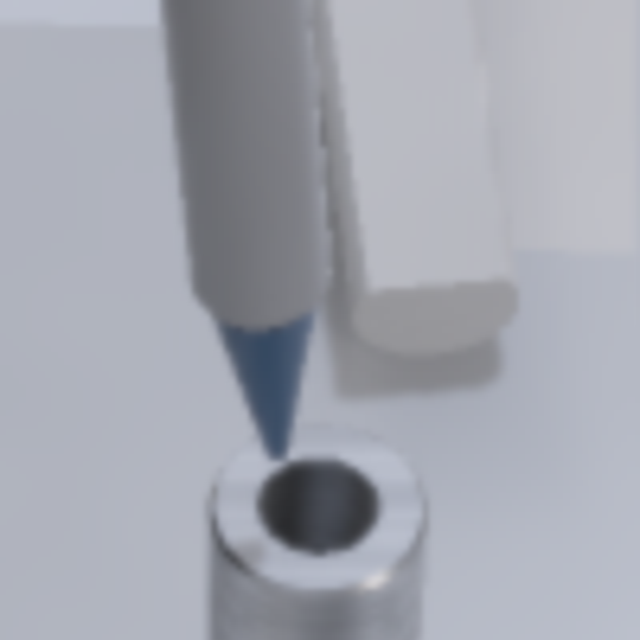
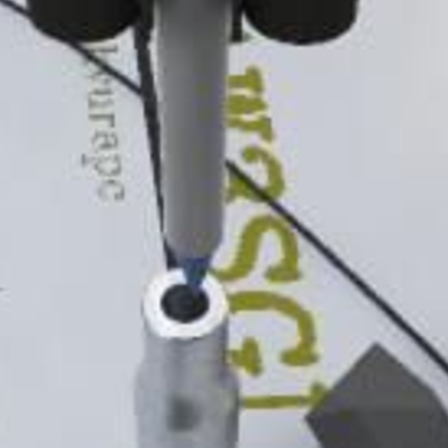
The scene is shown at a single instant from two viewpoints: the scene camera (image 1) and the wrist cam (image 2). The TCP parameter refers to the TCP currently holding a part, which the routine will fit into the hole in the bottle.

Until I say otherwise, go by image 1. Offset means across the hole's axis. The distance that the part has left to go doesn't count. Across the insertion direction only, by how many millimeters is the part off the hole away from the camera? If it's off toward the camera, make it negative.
-1.2 mm
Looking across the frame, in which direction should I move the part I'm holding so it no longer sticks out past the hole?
To the right.
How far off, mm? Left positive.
2.6 mm
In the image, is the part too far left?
Yes
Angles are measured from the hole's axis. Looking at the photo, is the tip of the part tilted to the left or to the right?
To the right.
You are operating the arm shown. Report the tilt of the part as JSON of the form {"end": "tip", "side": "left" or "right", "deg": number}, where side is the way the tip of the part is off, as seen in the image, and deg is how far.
{"end": "tip", "side": "right", "deg": 4}
